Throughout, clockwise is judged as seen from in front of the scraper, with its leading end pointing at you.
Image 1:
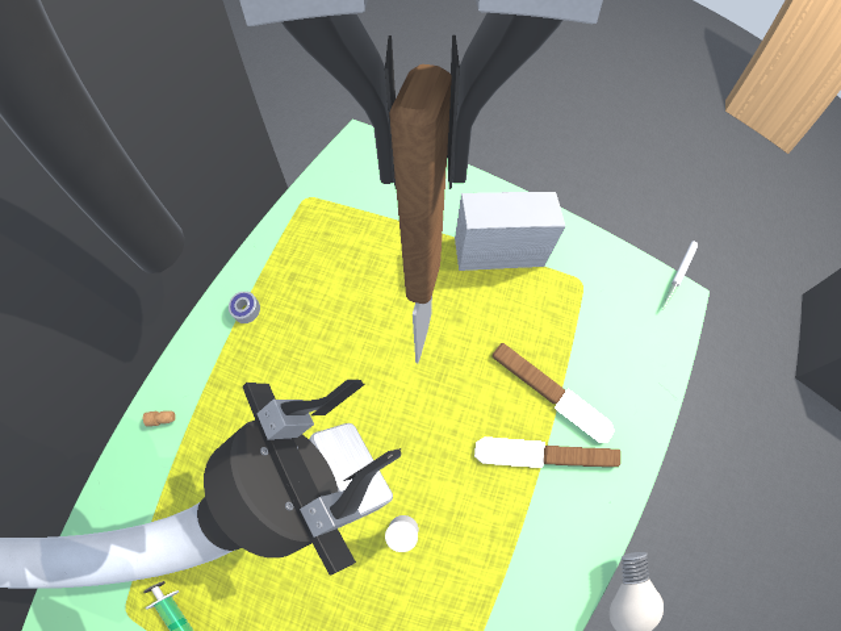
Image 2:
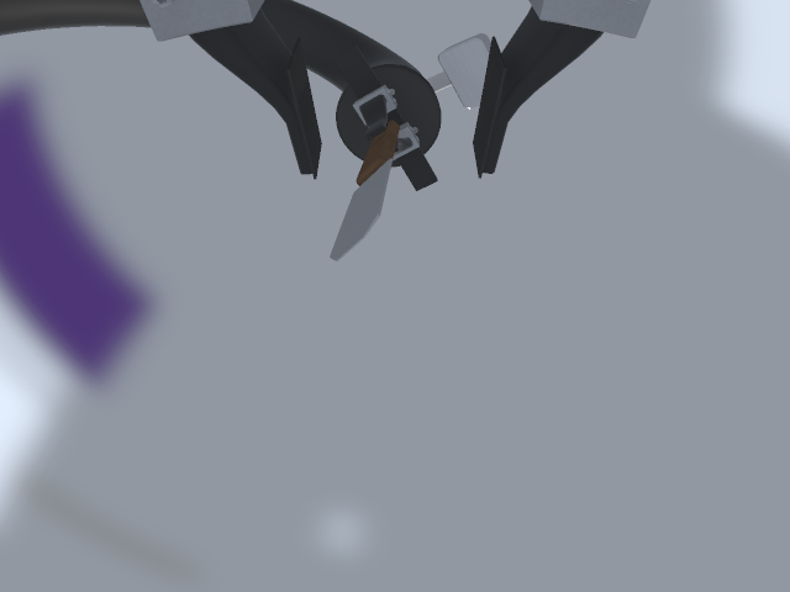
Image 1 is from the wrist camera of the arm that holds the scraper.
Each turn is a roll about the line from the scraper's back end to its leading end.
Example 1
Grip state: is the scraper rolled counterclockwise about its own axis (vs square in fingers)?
Yes
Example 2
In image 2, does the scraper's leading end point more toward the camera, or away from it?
Toward
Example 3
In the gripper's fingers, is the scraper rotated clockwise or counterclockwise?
Counterclockwise
